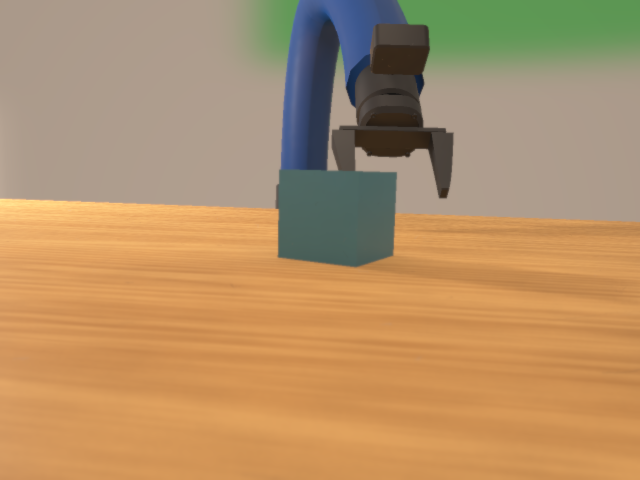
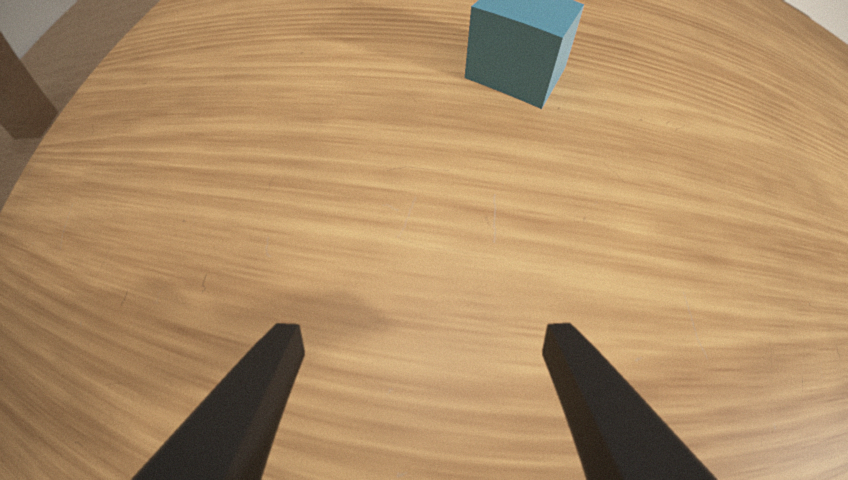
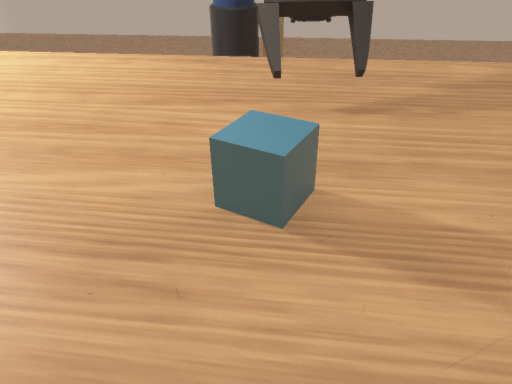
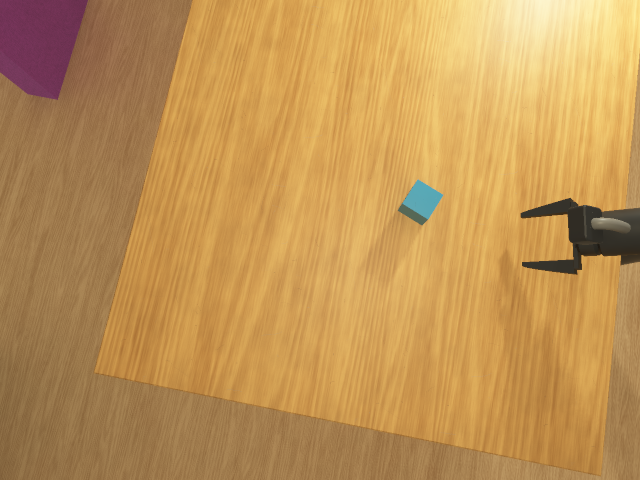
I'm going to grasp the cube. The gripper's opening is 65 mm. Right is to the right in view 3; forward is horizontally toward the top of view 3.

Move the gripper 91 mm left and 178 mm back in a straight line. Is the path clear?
No.
